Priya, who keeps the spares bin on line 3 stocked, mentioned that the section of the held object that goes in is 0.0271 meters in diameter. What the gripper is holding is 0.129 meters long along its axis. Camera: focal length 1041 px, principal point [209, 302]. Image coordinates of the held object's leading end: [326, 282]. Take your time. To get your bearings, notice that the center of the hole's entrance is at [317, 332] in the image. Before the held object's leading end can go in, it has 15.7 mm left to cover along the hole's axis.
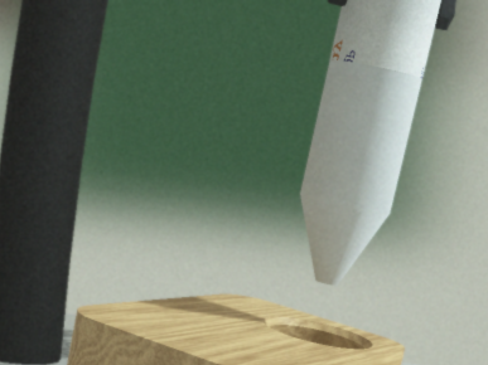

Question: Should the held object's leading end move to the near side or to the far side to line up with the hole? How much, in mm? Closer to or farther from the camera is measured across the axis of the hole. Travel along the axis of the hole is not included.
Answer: far side, 0.8 mm

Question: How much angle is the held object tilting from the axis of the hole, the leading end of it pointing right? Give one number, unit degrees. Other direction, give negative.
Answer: 0
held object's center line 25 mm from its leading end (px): [345, 201]
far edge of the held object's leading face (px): [326, 280]
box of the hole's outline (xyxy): [269, 318, 366, 347]
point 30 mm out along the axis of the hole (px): [339, 236]
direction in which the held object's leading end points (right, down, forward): [-0.20, 0.96, 0.18]
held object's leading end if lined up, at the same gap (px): [329, 282]
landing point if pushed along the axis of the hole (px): [315, 332]
